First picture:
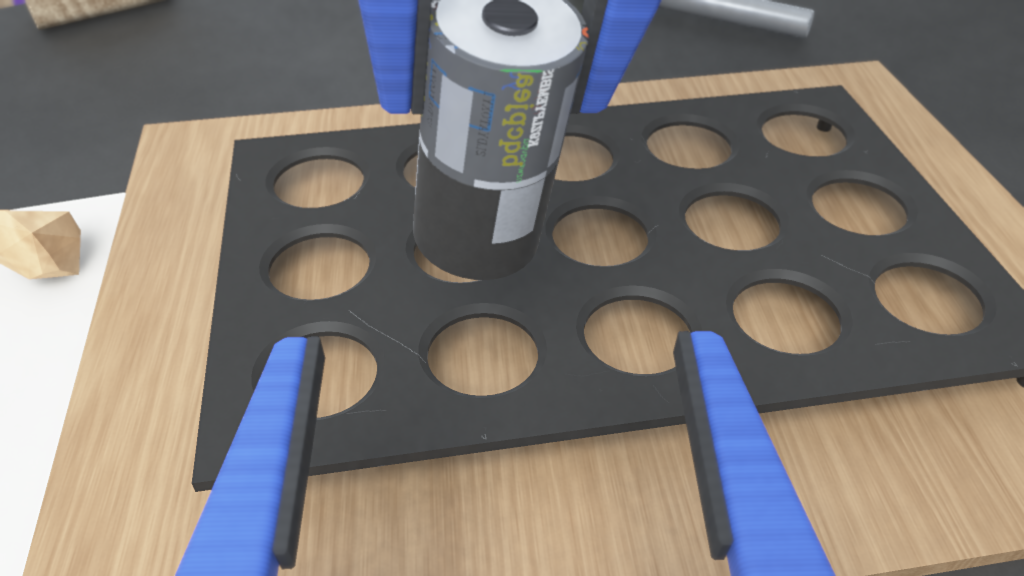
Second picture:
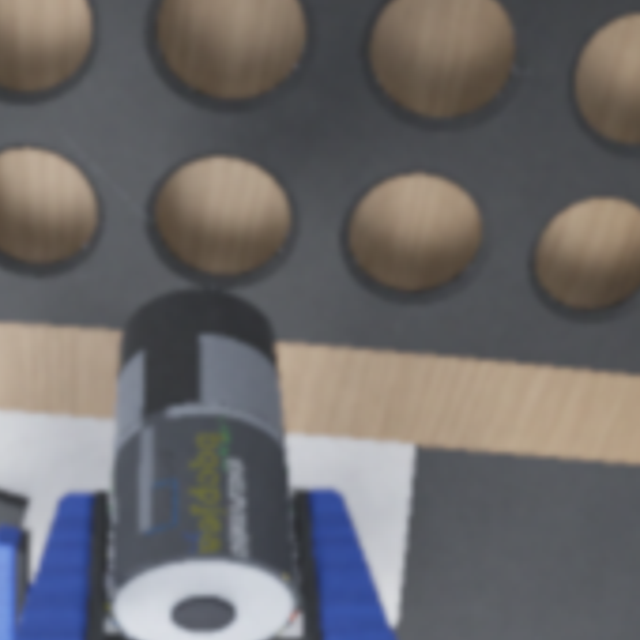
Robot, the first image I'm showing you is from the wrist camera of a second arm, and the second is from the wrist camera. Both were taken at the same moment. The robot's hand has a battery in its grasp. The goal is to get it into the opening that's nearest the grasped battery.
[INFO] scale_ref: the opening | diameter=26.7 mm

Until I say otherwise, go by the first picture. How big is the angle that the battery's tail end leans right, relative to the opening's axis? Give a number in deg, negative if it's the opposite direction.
8

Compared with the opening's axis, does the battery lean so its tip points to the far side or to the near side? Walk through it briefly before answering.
If it were straight, the battery would be seen about 51° from end-on
It's seen about 43° from end-on
Its tail end leans 51 - 43 = 8° to the near side, so its tip points to the far side
Final answer: Far side

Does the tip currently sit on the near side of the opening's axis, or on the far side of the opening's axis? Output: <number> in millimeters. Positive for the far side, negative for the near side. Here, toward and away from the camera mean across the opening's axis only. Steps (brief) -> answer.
The first picture: tip at x=476, y=232, opening at x=482, y=347
The second picture: tip at x=197, y=346, opening at x=221, y=223
Let g be the gap along the axis, d the offset away from the first picture's camera, and s the offset to the right in the first picture
s ≈ -0.5 mm
In the first picture it looks 23.6 mm out along the axis: 0.68 g + 0.73 d = 23.6
In the second picture it looks 20.7 mm out along the axis: 0.47 g - 0.88 d = 20.7
Solving: g = 38.1 mm, d = -3.2 mm
Final answer: -3.2
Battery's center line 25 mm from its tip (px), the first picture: x=490, y=139
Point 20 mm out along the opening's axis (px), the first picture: x=480, y=286
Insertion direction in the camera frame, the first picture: [0.00, 0.73, 0.68]
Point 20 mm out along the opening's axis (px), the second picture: x=212, y=275
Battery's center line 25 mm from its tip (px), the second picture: x=200, y=463
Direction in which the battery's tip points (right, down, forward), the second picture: [-0.03, -0.76, 0.65]
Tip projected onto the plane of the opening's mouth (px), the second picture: x=216, y=236
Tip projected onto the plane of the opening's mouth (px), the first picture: x=480, y=357

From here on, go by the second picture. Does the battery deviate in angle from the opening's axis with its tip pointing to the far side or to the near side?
Near side

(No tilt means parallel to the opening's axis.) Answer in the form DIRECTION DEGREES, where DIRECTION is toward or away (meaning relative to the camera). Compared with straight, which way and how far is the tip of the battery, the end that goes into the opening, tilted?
toward 8

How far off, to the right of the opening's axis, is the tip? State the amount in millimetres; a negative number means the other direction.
-0.5
